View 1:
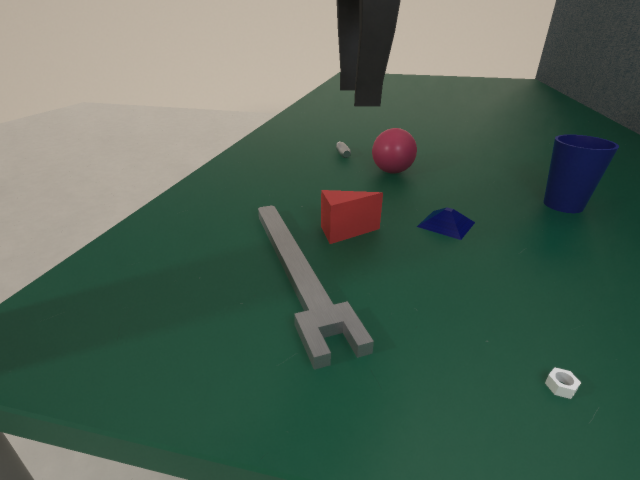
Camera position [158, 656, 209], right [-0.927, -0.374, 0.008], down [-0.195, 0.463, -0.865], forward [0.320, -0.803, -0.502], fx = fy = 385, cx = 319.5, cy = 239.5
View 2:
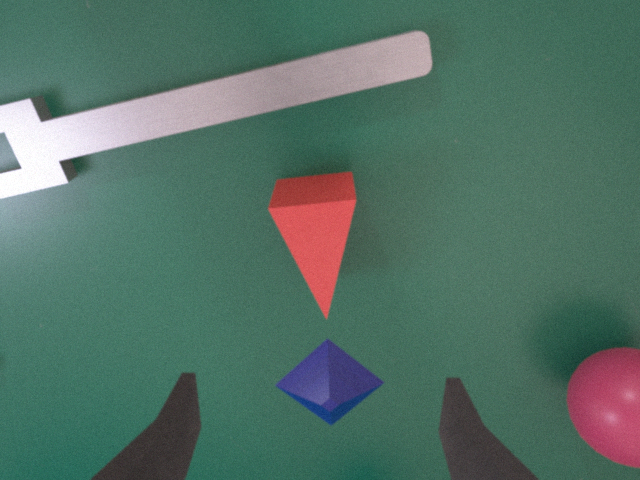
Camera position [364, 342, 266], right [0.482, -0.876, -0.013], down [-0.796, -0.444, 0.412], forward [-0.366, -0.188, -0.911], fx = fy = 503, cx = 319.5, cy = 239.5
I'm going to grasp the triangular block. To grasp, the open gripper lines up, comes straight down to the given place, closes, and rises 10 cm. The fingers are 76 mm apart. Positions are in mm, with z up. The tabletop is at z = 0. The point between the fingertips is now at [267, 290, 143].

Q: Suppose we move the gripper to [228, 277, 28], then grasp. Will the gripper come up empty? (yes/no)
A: no

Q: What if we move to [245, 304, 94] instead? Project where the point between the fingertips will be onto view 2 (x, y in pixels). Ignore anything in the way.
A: [266, 340]

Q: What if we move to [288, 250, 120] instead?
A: [448, 358]

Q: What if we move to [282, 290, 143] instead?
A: [344, 368]
